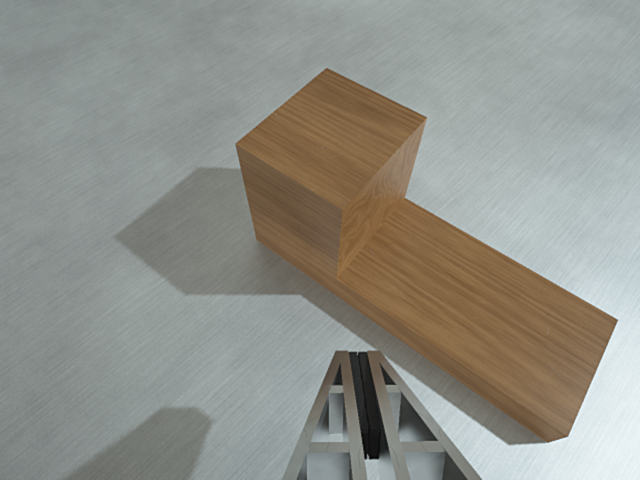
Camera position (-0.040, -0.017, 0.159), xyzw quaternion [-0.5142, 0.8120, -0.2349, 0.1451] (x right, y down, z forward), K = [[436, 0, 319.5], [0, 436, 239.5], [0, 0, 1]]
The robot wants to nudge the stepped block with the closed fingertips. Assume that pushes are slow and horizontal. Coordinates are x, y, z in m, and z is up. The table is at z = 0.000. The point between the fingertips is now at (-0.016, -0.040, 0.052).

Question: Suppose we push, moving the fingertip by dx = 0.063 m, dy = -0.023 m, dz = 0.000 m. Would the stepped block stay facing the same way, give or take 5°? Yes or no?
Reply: No

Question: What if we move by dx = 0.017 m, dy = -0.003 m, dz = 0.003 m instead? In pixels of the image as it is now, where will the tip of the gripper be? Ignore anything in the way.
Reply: (338, 294)

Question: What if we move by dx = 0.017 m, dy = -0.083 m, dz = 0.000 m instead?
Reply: (569, 198)
